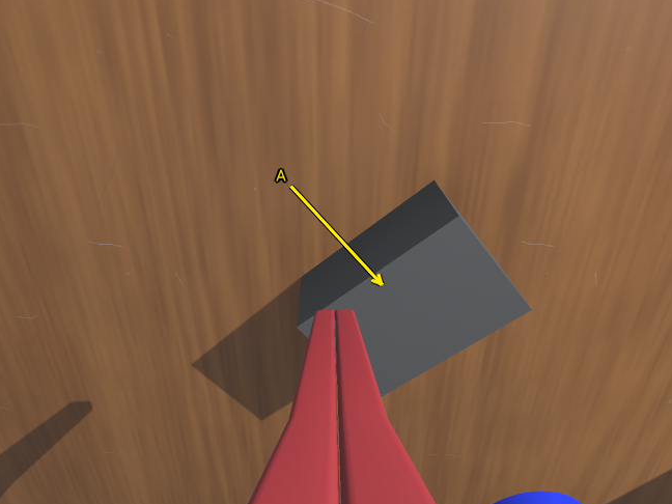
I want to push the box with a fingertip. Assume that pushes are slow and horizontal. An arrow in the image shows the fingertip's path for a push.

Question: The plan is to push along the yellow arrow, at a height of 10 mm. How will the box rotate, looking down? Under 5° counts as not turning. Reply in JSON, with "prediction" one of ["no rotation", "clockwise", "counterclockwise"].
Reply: {"prediction": "counterclockwise"}
